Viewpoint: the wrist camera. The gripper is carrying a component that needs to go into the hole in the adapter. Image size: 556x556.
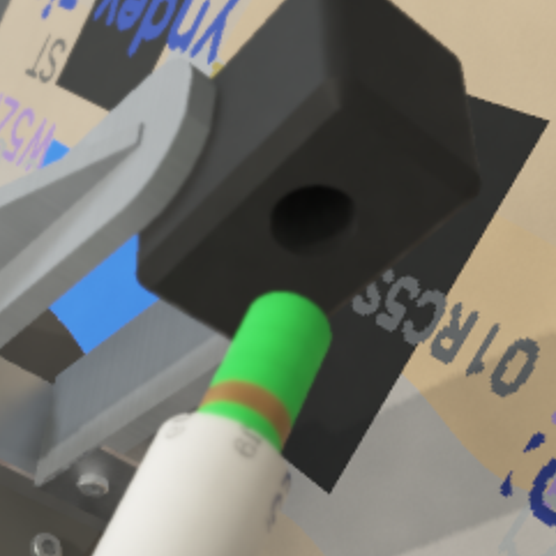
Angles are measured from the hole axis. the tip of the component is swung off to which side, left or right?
right

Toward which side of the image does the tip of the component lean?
Right

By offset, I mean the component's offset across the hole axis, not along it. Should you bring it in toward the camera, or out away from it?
Out away from it

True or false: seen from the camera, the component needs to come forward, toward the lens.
False

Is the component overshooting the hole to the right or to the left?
left

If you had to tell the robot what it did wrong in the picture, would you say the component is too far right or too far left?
I'd say it's too far left.

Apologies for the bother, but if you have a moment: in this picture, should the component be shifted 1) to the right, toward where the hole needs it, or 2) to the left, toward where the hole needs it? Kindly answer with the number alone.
1
